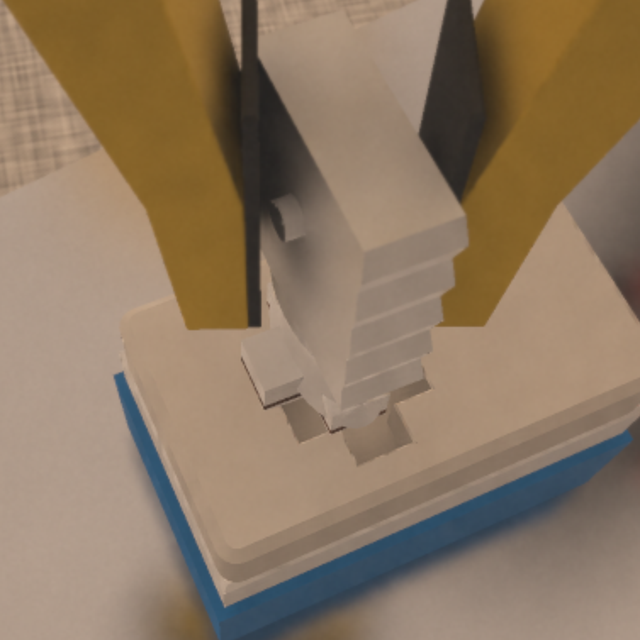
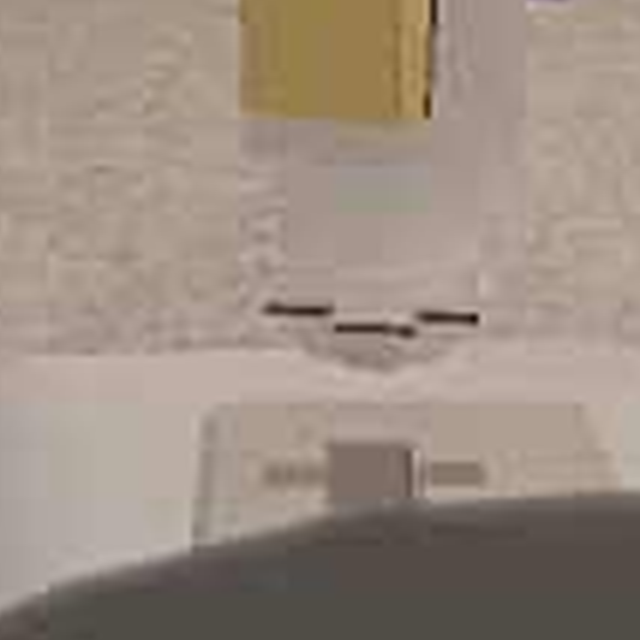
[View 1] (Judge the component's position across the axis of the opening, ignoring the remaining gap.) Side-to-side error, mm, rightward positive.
-4.8 mm
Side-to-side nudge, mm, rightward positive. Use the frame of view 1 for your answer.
4.8 mm
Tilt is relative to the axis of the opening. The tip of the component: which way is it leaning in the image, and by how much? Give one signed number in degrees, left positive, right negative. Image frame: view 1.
-2°
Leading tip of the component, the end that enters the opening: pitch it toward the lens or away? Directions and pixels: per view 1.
Away
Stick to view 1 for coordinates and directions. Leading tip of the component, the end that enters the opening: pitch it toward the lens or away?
Away
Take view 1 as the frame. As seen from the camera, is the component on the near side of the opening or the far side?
near
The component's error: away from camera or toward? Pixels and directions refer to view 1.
Toward the camera.
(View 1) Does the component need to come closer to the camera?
No.
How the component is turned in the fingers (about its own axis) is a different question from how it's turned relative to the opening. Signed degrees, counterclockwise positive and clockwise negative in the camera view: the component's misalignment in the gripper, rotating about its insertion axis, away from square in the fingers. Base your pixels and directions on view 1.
22°
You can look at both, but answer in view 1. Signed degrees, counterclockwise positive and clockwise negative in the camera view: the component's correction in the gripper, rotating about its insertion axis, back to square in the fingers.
-22°
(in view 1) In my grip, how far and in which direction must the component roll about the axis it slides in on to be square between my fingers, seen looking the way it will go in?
22° clockwise
